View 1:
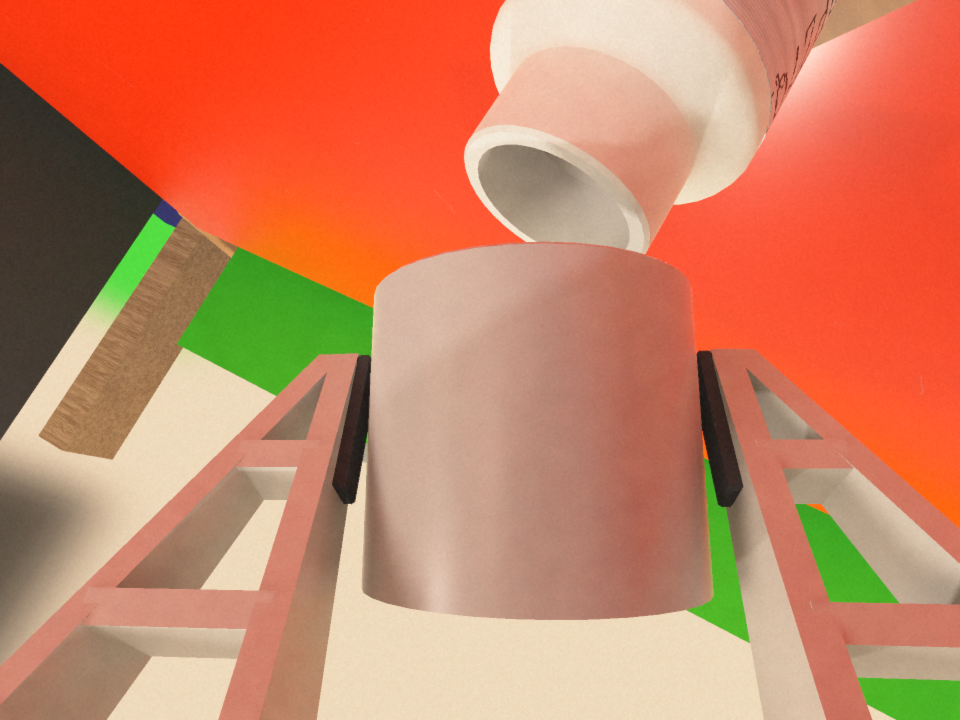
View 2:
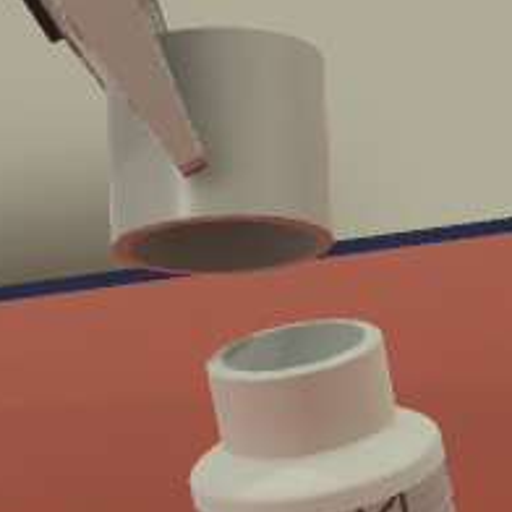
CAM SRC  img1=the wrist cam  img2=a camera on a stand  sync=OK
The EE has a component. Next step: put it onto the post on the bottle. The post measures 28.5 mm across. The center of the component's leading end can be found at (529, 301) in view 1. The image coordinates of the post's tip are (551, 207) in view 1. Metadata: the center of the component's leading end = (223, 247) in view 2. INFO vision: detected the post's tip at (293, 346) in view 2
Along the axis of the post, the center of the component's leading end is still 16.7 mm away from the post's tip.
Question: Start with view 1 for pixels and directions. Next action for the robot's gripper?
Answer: Tilt the component's back end 30 degrees left, pivoting on its leading end. Move the component 3.9 mm left and 9.6 mm away from the camera. Then slide it straight on.
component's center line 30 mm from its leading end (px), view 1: (533, 574)
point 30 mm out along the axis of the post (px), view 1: (436, 392)
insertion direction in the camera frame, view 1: [0.51, -0.83, 0.22]
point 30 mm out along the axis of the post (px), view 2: (257, 166)
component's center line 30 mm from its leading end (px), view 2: (215, 70)
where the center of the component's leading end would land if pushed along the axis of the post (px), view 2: (243, 344)
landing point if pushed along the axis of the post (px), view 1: (596, 190)
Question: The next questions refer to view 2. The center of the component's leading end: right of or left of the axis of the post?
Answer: left
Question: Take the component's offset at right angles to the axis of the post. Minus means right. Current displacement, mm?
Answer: 7.8 mm
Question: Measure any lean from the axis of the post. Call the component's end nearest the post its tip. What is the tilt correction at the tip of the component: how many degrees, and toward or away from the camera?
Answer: 29° away from the camera
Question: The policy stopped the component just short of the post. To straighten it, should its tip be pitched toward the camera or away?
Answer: Its tip should be pitched away from the camera.
